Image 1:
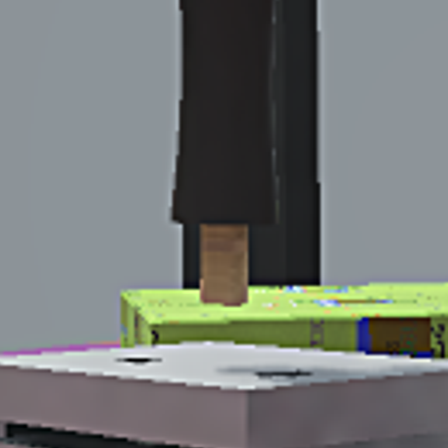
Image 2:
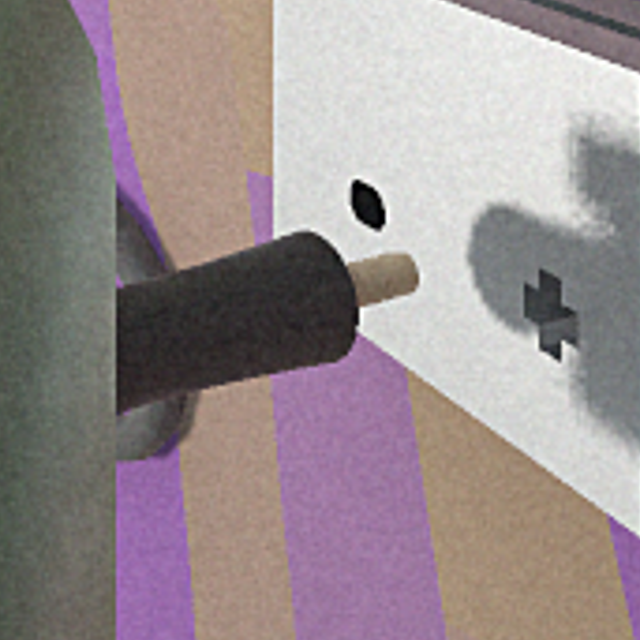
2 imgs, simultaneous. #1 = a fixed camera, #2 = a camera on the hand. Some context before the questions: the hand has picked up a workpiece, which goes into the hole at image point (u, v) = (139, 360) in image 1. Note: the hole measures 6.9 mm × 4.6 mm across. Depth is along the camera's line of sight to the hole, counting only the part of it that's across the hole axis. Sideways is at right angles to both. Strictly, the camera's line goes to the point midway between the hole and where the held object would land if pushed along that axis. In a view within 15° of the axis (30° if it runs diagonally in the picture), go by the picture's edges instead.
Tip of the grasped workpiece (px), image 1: [223, 304]
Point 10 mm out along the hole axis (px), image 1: [138, 282]
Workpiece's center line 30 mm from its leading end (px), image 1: [227, 57]
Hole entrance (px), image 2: [367, 205]
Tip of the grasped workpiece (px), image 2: [401, 272]
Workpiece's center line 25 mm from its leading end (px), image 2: [173, 334]
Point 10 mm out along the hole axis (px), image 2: [287, 222]
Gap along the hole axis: 8 mm
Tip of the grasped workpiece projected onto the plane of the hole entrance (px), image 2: [466, 257]
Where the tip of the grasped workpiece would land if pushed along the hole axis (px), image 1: [224, 367]

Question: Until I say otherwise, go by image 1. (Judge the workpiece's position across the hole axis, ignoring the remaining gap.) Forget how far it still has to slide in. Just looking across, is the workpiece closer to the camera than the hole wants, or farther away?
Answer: closer

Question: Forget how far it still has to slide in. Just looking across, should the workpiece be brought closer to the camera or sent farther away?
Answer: farther away

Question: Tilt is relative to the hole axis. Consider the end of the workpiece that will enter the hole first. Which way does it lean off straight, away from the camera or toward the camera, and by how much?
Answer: Away from the camera, 2°

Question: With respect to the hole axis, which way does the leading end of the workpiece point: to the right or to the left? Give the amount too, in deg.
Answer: Left, 1°

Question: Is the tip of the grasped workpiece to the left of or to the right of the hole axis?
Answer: Right

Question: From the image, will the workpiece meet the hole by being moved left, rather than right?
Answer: Yes

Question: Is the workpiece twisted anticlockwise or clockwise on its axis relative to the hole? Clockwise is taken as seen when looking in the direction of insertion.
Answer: Anticlockwise

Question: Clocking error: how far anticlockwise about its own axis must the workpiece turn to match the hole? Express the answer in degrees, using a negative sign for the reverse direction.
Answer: -21

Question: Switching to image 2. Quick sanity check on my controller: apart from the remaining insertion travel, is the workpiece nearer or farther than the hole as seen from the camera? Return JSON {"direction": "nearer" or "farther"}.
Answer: {"direction": "nearer"}

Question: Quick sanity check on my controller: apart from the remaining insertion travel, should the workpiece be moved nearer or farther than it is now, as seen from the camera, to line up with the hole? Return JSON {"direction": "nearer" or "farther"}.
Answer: {"direction": "farther"}
